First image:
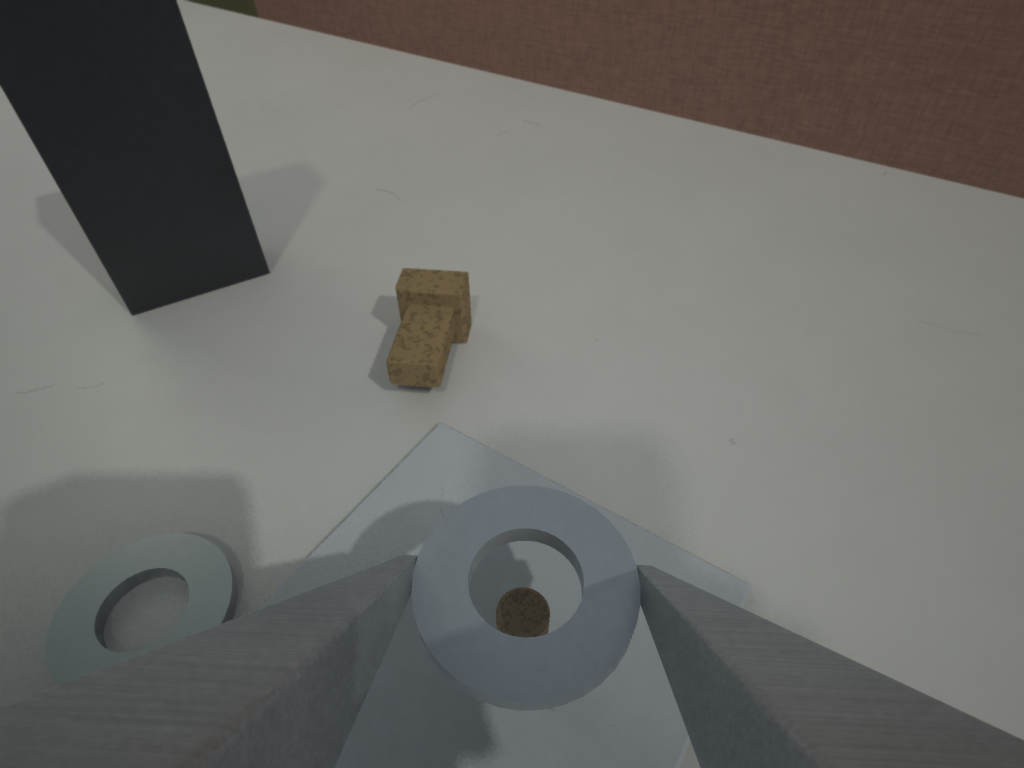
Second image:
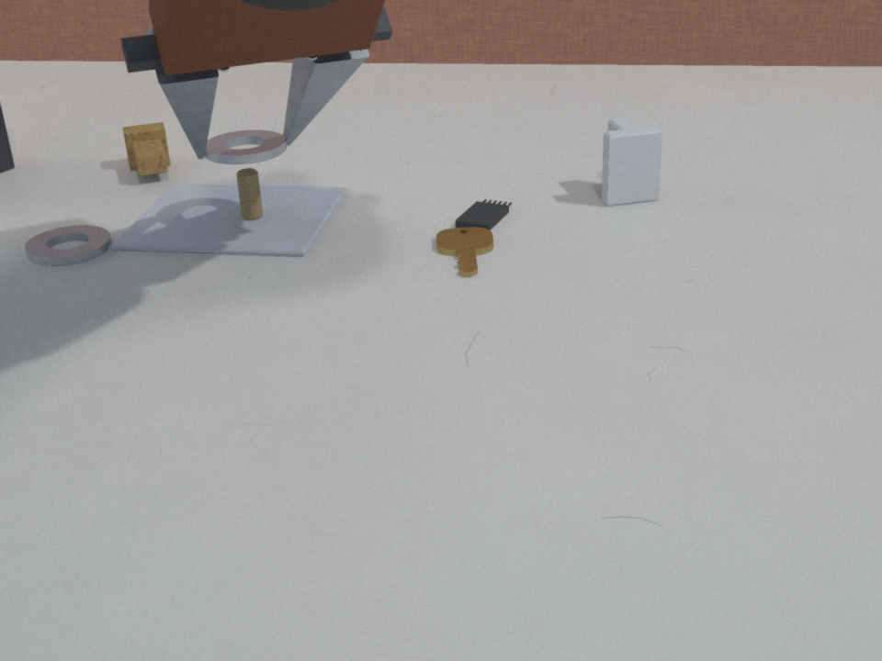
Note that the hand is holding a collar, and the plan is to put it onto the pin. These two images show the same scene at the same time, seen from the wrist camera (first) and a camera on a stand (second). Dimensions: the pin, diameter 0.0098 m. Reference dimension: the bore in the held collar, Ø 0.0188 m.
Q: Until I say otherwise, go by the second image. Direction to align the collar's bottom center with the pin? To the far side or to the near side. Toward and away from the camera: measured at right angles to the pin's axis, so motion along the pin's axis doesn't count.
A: far side
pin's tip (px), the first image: [522, 610]
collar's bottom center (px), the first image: [525, 590]
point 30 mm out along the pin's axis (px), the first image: [525, 519]
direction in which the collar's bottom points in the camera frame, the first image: [0.00, 0.71, 0.71]
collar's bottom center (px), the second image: [245, 151]
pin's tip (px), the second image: [246, 171]
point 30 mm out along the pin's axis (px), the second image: [238, 106]
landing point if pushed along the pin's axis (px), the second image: [248, 171]
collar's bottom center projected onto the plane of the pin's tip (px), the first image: [524, 615]

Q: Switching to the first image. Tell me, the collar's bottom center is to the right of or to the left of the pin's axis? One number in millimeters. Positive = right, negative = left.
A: 0.3
